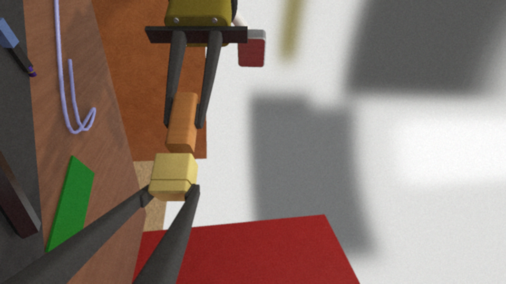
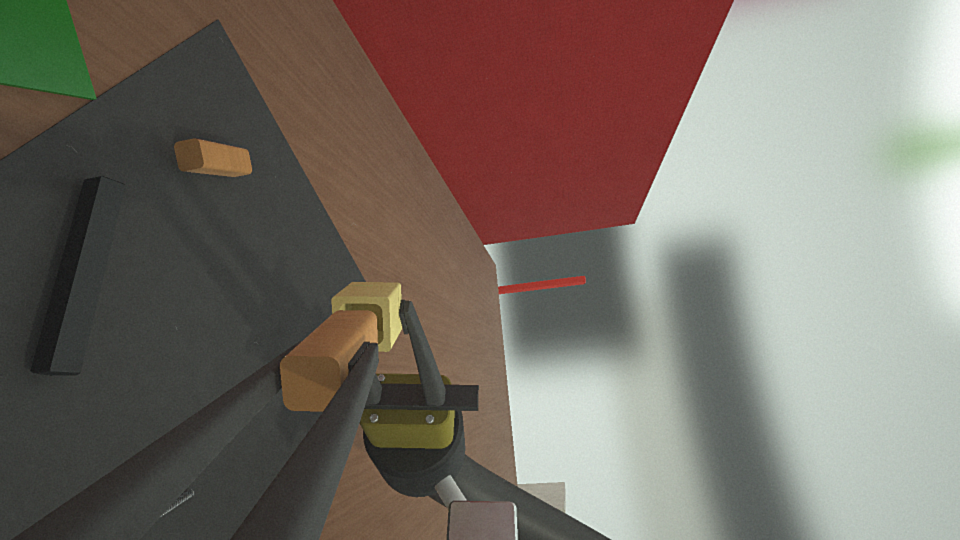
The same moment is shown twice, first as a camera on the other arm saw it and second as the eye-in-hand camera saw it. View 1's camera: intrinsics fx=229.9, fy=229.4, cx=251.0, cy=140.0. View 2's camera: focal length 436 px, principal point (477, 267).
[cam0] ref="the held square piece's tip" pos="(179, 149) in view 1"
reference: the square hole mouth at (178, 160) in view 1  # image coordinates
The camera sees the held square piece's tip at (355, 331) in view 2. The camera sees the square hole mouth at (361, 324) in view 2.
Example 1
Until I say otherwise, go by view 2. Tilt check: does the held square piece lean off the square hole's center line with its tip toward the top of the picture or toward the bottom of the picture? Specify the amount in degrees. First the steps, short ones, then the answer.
Tip at (355, 331)
30 mm back along its center line: (327, 364)
If it were straight, that would be at (327, 364)
The difference has a component of 0.0 px toward the bottom of the picture
At about 2.94 px/mm, that's 0.0 / 2.94 = 0.0 mm
Its back end leans asin(0.0 / 30) = 0° that way
Answer: 0 deg

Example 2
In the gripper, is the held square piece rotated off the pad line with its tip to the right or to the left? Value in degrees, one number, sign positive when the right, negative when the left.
0
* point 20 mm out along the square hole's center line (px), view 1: (182, 134)
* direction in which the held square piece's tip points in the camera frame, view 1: [0.00, 0.89, -0.46]
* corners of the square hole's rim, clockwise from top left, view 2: (338, 303), (382, 303), (383, 345), (341, 344)
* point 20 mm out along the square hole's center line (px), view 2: (345, 343)
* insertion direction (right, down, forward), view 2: [0.02, -0.21, 0.98]
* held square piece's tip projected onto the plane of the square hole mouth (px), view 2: (361, 324)
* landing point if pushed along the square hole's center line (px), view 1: (178, 160)
